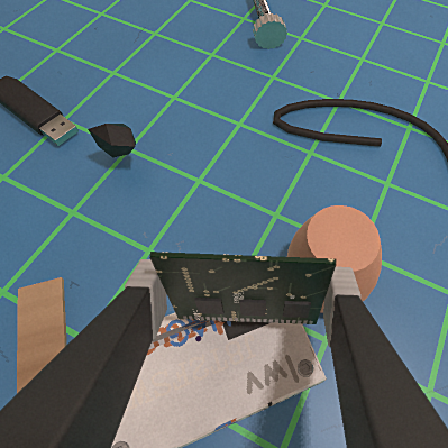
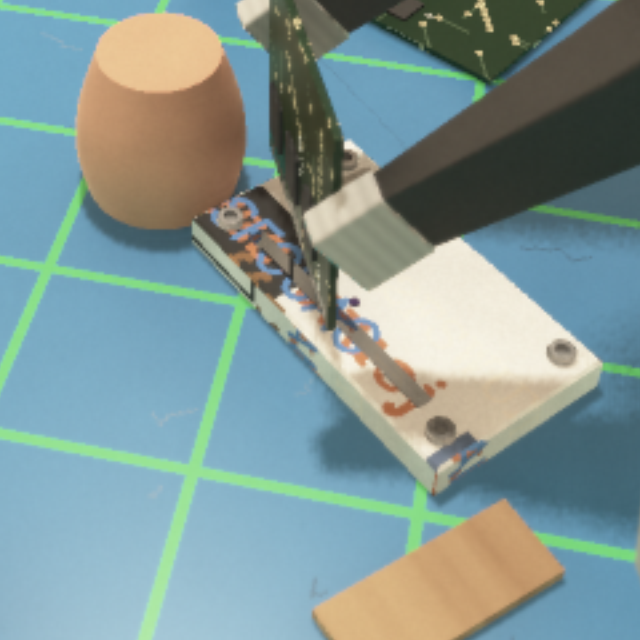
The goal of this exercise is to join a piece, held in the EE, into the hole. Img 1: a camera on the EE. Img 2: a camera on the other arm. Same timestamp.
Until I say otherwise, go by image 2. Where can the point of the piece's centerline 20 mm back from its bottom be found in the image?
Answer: (302, 161)
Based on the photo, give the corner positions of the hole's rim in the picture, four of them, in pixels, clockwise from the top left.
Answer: (247, 237), (262, 229), (433, 399), (417, 409)
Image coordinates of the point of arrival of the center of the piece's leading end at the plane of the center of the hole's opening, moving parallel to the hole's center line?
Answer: (300, 243)
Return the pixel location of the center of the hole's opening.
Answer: (335, 313)
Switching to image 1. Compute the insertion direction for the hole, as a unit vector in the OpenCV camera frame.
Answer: [-0.05, 0.57, 0.82]
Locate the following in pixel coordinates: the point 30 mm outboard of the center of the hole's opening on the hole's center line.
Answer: (184, 298)
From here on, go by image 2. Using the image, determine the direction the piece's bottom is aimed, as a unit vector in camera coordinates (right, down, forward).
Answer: [0.00, 0.74, 0.67]
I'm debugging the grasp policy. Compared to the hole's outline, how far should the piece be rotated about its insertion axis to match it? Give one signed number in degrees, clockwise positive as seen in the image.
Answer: -24°
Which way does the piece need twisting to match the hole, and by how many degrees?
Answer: Counterclockwise, 24°
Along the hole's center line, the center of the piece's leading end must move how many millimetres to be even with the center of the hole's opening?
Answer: 3 mm
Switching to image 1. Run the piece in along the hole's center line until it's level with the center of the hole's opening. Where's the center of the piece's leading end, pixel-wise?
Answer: (247, 322)
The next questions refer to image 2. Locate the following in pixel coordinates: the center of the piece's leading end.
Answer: (300, 233)
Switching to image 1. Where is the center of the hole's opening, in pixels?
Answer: (194, 326)
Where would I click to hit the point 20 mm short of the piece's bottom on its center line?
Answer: (245, 299)
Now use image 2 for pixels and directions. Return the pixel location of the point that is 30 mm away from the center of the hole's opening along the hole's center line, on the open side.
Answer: (345, 199)
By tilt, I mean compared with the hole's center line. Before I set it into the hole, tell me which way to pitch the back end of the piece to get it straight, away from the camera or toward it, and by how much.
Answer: Away from the camera by 2°
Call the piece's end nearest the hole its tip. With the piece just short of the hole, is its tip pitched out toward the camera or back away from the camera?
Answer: Back away from the camera
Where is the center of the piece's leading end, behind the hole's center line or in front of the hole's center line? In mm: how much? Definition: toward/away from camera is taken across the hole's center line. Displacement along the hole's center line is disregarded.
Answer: 17 mm behind
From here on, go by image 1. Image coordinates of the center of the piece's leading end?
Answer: (247, 319)
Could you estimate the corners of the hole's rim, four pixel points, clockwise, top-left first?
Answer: (121, 349), (258, 296), (262, 304), (124, 359)
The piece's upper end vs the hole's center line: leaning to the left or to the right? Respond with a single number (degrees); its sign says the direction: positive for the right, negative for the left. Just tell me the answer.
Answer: -1
